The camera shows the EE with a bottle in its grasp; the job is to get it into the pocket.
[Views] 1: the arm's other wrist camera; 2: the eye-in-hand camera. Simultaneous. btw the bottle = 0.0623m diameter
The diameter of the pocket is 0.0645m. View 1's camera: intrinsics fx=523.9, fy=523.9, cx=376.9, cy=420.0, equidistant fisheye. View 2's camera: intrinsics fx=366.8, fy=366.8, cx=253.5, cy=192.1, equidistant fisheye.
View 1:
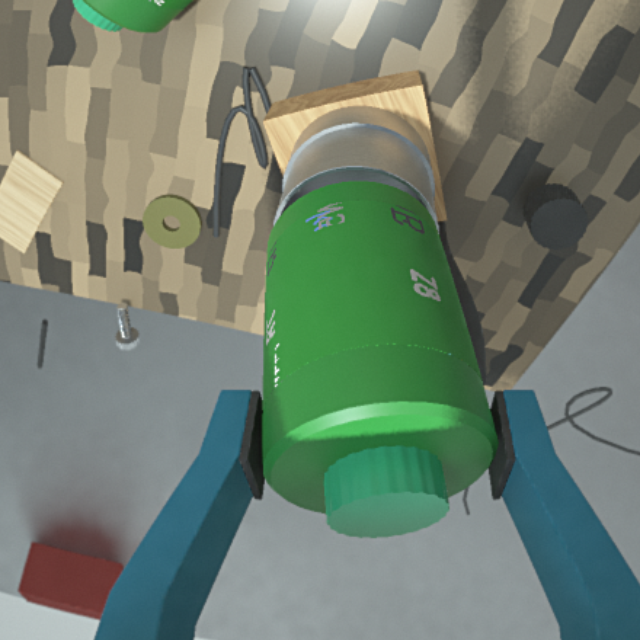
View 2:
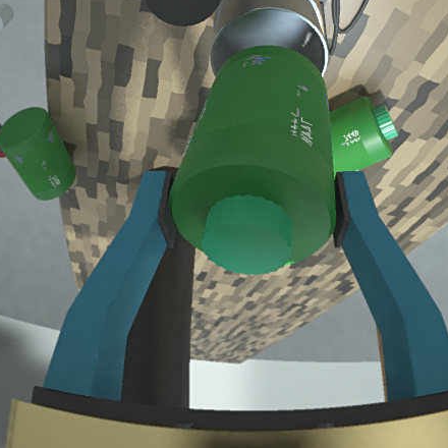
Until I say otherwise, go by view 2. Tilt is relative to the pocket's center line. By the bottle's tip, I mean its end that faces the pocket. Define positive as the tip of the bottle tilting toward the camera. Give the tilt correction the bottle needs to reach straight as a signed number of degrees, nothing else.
6.7
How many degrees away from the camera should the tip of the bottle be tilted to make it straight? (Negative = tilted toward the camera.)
-6.7°
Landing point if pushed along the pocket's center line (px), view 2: (268, 74)
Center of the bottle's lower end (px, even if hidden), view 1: (353, 249)
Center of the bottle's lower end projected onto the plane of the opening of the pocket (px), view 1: (355, 221)
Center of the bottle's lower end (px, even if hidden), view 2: (269, 95)
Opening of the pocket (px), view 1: (355, 241)
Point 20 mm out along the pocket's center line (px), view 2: (270, 80)
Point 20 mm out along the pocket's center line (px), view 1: (353, 269)
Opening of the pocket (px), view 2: (269, 61)
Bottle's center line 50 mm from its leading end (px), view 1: (367, 355)
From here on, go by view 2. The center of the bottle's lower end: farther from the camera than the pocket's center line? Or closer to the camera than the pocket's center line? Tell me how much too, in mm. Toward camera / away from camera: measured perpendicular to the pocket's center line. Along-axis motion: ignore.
Farther, 9.6 mm
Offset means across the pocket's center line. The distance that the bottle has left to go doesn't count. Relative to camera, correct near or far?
Near
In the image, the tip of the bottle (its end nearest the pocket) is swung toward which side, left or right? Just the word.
right
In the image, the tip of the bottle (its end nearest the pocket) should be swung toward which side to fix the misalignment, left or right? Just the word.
left
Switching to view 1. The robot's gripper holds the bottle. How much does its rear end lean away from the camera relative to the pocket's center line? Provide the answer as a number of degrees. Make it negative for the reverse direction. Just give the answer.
+5.7
